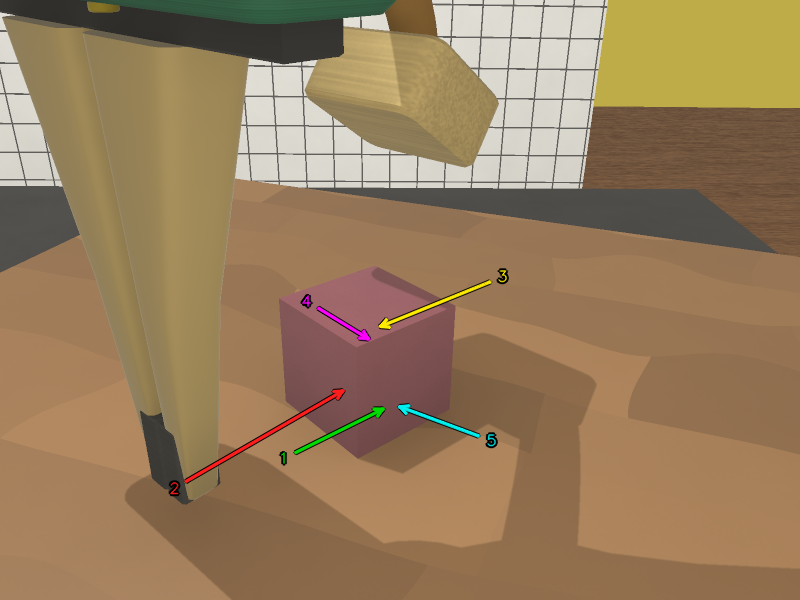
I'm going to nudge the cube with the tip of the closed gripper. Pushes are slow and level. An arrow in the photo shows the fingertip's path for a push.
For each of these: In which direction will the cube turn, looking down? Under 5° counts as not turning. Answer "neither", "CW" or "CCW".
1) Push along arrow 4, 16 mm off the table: CW
